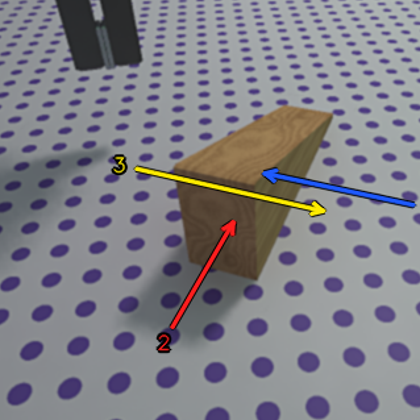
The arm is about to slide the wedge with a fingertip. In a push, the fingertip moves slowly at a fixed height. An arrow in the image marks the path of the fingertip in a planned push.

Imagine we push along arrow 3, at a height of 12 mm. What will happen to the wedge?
It slides, and turns counterclockwise by about 40° (seen from above).
